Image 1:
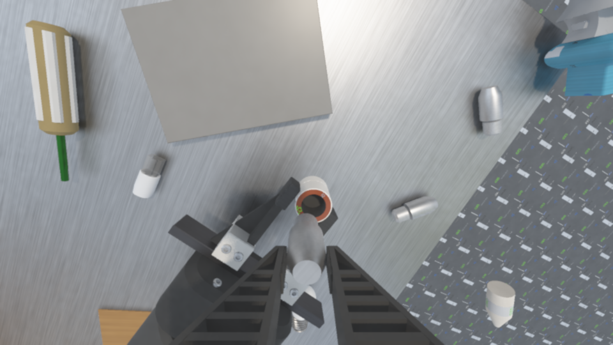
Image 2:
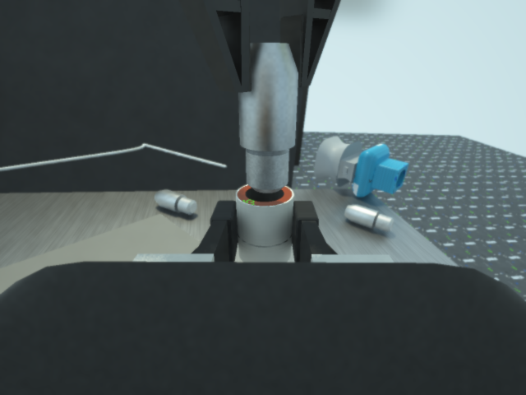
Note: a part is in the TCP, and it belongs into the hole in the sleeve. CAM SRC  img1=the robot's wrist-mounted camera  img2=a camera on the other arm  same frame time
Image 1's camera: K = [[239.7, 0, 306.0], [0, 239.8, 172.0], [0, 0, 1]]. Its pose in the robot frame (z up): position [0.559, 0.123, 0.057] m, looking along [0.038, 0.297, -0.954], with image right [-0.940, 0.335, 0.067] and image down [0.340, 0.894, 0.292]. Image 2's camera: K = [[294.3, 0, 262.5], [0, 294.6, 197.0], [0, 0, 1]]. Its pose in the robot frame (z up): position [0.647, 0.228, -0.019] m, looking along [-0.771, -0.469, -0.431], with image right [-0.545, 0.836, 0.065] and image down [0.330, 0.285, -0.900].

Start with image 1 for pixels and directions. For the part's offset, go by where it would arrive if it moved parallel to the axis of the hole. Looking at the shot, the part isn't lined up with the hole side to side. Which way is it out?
Left
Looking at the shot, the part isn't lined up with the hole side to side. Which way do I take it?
Right
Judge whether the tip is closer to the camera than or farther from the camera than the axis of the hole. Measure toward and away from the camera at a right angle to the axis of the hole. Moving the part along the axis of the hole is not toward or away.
Farther
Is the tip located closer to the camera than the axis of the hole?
No
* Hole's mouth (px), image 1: (313, 206)
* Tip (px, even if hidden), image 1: (305, 222)
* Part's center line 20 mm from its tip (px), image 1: (306, 243)
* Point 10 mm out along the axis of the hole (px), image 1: (314, 213)
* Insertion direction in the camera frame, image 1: [-0.01, -0.25, 0.97]
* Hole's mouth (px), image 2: (264, 193)
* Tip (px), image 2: (267, 187)
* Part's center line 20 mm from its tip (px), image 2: (267, 122)
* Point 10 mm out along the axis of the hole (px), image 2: (264, 166)
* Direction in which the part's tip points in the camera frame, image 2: [0.00, 0.90, 0.43]
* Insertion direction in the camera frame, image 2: [0.01, 0.90, 0.44]
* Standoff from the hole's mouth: 6.0 mm
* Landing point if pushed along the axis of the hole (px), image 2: (267, 204)
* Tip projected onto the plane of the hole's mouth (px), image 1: (305, 217)
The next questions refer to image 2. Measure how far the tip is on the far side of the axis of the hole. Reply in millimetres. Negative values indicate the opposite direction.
-8.3
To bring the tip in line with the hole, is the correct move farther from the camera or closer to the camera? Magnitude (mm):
8.3 mm farther
